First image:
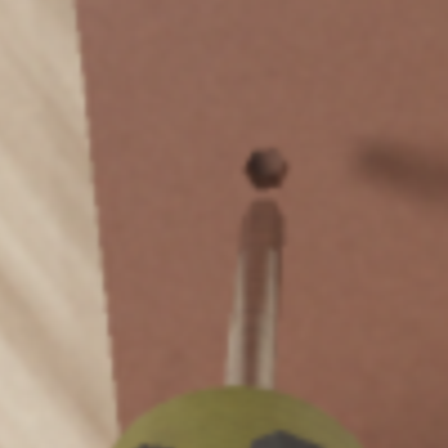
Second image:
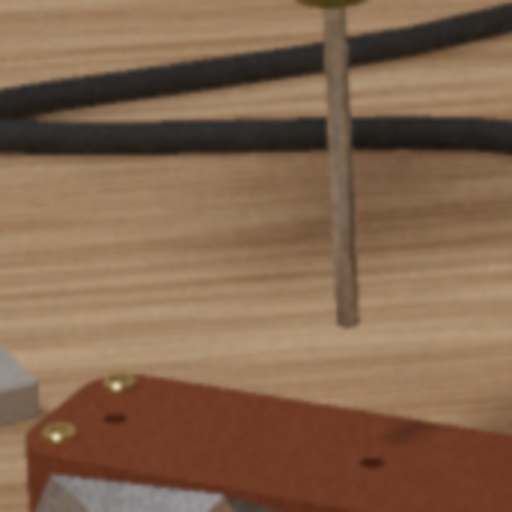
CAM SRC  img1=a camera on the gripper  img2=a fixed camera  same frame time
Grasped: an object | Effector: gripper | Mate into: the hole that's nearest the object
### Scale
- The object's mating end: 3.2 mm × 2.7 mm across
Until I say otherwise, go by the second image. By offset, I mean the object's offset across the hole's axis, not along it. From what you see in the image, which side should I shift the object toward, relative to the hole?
The right

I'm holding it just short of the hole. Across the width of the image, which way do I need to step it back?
To the right.

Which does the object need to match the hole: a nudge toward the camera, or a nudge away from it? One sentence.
It needs a nudge toward the camera.

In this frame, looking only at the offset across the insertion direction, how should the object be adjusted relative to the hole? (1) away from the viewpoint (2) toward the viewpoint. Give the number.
2

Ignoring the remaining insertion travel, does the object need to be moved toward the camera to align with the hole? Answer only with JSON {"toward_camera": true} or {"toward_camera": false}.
{"toward_camera": true}

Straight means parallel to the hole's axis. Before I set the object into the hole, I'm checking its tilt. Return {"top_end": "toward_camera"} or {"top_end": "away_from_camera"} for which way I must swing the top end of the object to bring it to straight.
{"top_end": "away_from_camera"}

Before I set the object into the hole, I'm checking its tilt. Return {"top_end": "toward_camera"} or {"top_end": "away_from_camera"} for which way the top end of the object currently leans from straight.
{"top_end": "toward_camera"}
